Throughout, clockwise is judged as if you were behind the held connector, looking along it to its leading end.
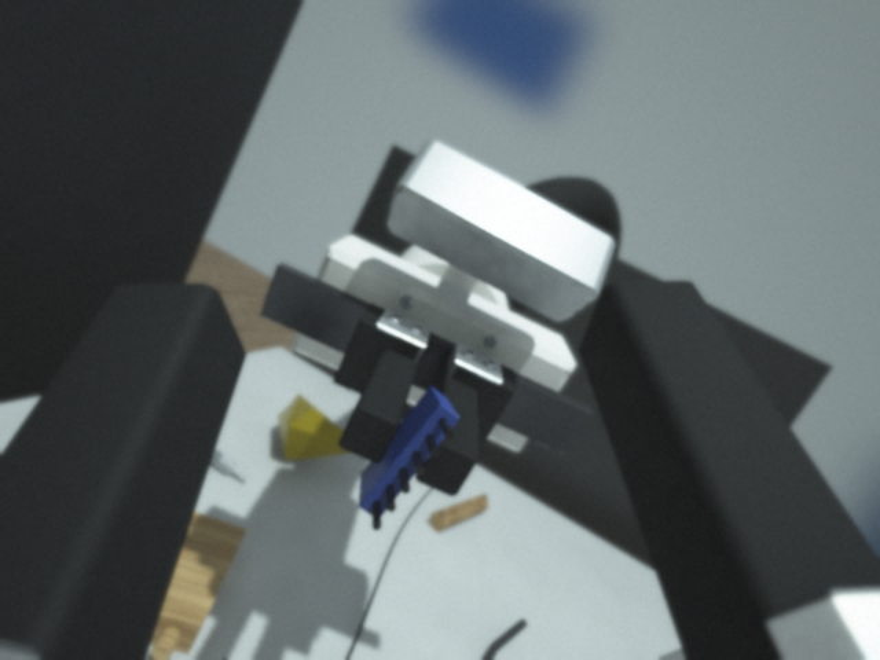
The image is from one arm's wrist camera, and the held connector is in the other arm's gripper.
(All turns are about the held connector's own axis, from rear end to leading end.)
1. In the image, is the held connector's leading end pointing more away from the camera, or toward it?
Toward

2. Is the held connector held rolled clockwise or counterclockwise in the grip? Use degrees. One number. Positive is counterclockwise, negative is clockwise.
13
